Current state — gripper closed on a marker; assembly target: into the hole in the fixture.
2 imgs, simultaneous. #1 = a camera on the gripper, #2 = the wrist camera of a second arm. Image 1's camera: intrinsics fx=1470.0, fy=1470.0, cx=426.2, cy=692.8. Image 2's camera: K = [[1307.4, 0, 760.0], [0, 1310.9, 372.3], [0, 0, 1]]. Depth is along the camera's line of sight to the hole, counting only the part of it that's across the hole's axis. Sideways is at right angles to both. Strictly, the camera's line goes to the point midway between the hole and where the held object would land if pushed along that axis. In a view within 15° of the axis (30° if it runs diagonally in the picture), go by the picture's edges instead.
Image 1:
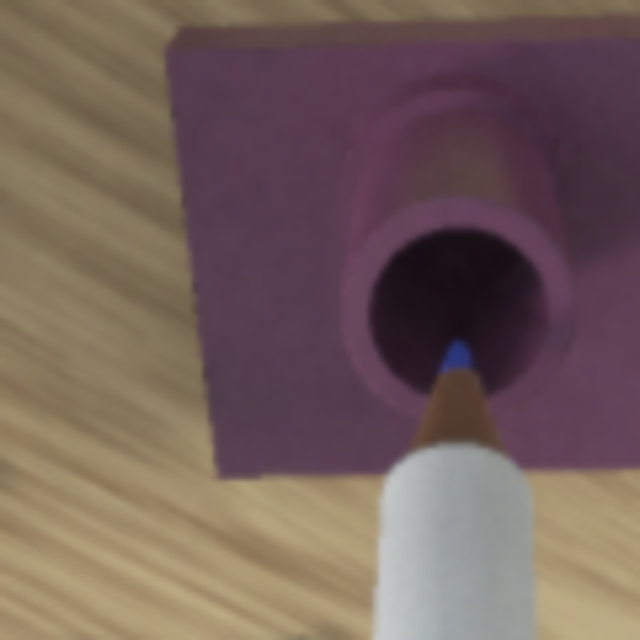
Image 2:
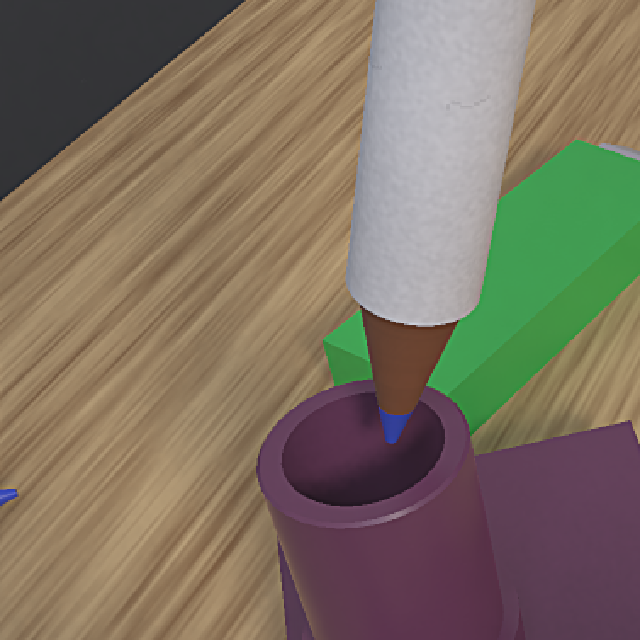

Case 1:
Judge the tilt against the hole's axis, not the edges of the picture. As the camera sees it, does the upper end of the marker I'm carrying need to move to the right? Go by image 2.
No

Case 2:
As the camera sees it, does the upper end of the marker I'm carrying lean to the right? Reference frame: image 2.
Yes

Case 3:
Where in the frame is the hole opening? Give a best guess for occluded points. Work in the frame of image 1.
[459, 317]

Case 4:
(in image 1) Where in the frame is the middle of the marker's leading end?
[458, 347]

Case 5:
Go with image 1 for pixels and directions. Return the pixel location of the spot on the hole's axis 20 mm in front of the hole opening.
[461, 404]

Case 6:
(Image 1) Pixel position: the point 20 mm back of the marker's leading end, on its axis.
[457, 489]

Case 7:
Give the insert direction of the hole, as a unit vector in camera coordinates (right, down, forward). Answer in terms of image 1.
[0.01, -0.58, 0.81]

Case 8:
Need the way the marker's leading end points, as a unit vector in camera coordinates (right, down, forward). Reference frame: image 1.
[0.02, -0.78, 0.63]

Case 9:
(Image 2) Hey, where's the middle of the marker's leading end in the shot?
[391, 439]

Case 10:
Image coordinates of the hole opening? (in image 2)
[364, 446]

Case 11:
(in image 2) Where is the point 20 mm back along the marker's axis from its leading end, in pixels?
[412, 295]

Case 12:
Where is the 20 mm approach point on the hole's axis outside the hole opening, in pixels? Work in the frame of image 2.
[325, 305]

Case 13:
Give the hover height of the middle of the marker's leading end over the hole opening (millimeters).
0.3 mm

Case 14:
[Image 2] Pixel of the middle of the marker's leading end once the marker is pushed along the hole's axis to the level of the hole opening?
[391, 440]

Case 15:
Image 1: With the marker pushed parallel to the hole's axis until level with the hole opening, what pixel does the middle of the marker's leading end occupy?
[458, 346]
